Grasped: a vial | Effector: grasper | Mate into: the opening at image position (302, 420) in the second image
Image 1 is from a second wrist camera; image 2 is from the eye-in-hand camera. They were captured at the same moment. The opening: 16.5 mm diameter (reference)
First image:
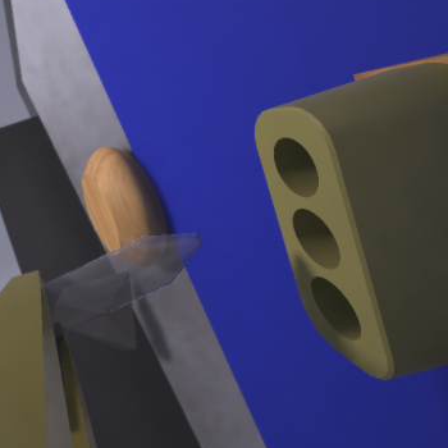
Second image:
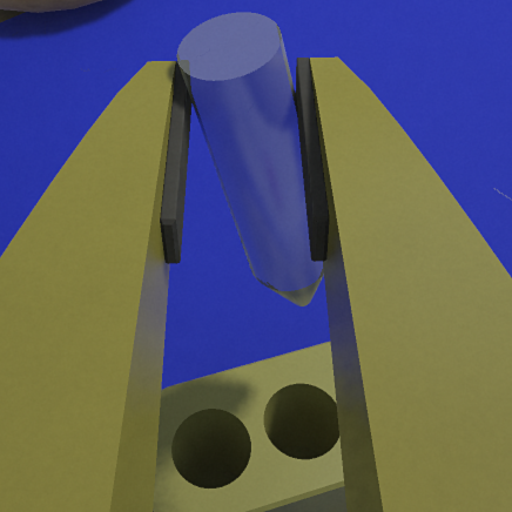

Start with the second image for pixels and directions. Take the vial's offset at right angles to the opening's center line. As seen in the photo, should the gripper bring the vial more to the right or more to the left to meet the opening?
It should bring it more to the right.

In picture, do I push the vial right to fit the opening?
Yes

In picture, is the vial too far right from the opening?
No

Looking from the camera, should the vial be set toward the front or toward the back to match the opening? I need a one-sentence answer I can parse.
It should be set toward the front.

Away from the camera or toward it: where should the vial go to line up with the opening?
Toward it

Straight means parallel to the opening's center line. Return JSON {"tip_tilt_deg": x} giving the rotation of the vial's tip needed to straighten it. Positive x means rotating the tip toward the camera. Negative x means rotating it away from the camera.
{"tip_tilt_deg": 2}

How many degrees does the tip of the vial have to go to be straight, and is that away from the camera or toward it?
2°, toward the camera

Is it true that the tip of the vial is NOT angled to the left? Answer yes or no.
yes

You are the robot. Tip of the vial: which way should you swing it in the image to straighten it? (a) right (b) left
b
